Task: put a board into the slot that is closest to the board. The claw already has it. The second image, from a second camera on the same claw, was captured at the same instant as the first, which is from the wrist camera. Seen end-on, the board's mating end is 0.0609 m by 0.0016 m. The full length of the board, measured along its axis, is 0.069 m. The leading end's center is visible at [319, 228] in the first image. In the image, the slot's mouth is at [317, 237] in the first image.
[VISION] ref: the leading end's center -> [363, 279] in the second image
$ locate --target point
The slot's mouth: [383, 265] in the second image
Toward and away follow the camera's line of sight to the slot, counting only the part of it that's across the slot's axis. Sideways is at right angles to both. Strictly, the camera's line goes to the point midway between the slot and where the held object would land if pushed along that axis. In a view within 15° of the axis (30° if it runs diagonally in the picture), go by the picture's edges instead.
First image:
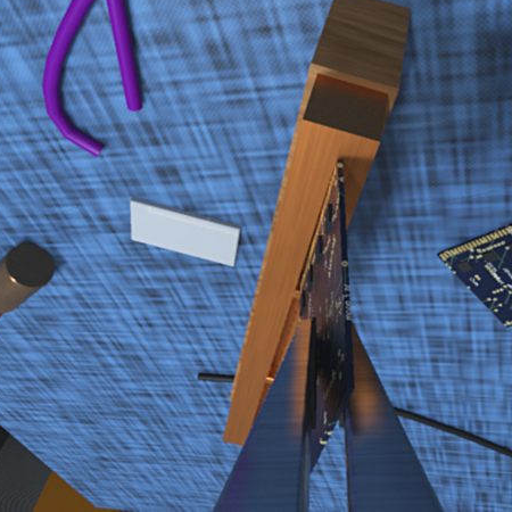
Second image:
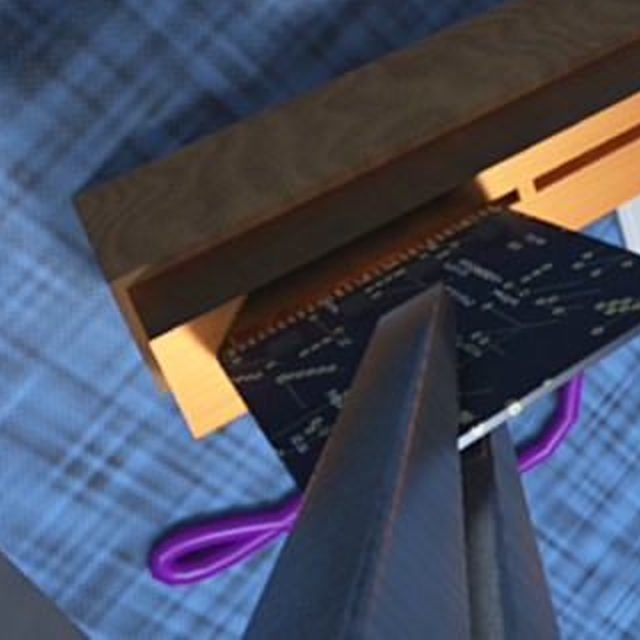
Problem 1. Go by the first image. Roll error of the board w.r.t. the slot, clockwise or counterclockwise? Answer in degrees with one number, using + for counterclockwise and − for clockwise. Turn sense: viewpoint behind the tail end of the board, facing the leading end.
1

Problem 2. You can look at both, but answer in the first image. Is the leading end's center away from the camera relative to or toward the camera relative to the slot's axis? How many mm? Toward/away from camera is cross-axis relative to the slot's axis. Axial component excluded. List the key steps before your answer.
The first image: leading end at [319, 228], slot at [317, 237]
The second image: leading end at [363, 279], slot at [383, 265]
Let g be the gap along the axis, d the offset away from the first image's camera, and s the offset to the right in the first image
s ≈ 0.0 mm
In the first image it looks -2.8 mm out along the axis: 0.74 g + 0.67 d = -2.8
In the second image it looks 4.5 mm across the axis (down is positive): -0.94 d - 0.34 s = 4.5
Solving: g = 0.6 mm, d = -4.8 mm
Answer: toward, 4.8 mm

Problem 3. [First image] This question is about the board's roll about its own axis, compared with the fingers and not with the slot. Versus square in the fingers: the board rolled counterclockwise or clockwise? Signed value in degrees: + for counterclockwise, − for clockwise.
-13

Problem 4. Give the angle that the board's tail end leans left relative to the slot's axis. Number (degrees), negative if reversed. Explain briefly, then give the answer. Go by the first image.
Leading end at [319, 228]
50 mm back along its center line: [320, 373]
If it were straight, that would be at [285, 367]
The difference has a component of 35.8 px right
At about 3.87 px/mm, that's 35.8 / 3.87 = 9.3 mm
Its tail end leans asin(9.3 / 50) = 11° that way, so its leading end points left
Answer: -11
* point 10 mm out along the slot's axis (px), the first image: [311, 260]
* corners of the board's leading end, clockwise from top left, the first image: [336, 160], [341, 161], [305, 283], [300, 282]
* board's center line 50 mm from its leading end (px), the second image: [472, 355]
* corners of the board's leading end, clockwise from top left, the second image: [219, 354], [490, 204], [493, 211], [223, 362]
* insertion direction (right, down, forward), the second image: [-0.44, -0.23, 0.87]
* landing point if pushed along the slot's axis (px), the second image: [362, 278]
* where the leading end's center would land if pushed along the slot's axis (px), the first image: [319, 227]
